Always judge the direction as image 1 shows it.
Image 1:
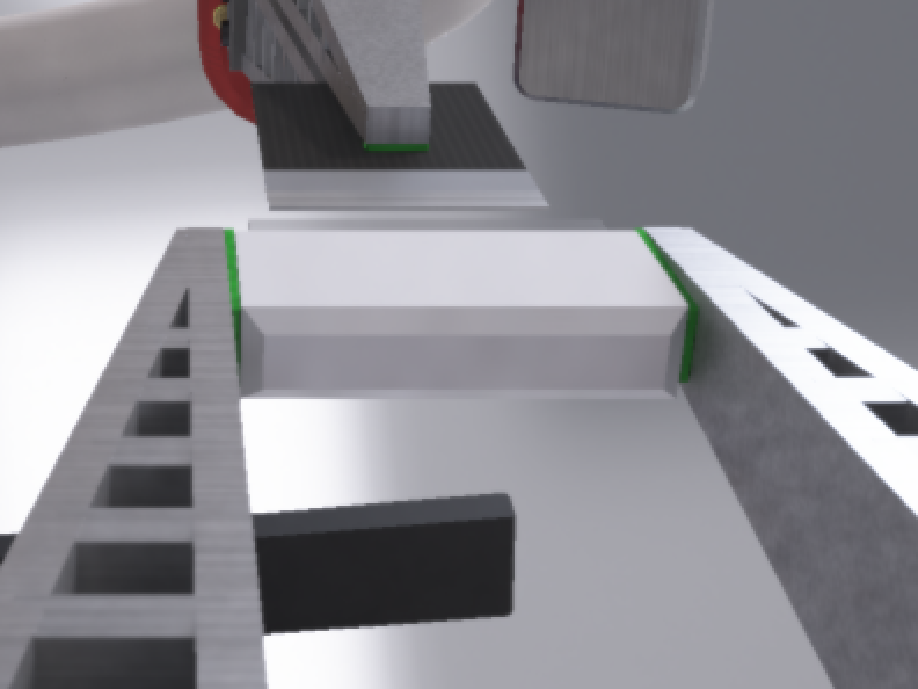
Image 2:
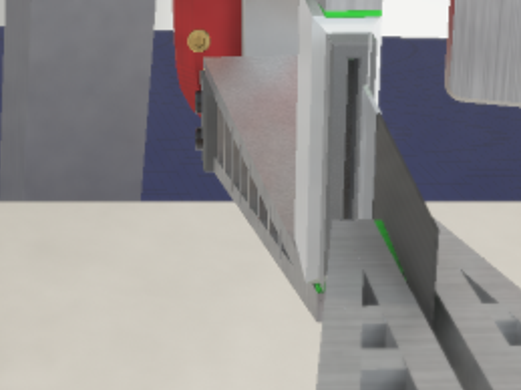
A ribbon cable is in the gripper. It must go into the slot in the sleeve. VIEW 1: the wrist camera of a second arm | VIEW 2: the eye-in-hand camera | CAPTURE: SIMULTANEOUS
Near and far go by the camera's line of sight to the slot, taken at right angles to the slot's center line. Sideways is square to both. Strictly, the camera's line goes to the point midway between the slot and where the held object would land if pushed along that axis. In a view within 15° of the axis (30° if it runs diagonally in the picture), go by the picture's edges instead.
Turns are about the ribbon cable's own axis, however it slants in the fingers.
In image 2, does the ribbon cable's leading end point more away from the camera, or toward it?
Away
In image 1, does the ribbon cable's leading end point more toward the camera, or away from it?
Toward
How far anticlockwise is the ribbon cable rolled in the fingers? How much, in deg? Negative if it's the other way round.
0
